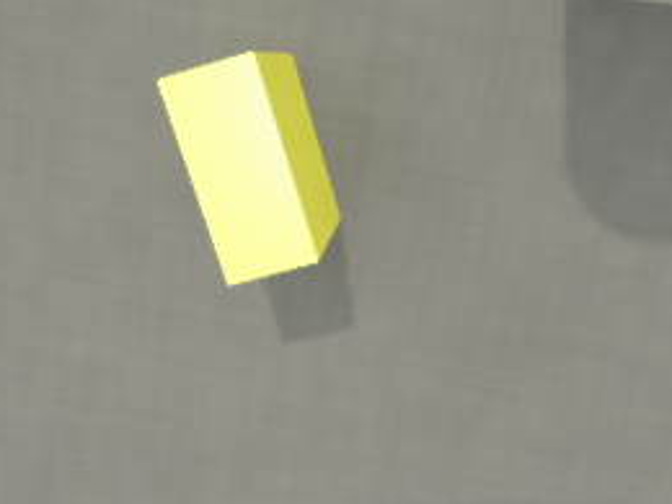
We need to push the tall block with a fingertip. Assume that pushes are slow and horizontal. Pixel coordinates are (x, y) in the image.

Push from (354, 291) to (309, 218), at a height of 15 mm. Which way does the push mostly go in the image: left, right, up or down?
up

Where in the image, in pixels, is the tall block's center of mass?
(262, 159)

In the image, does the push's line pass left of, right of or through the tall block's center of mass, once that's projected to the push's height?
Through it

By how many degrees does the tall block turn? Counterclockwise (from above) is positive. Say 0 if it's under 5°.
0
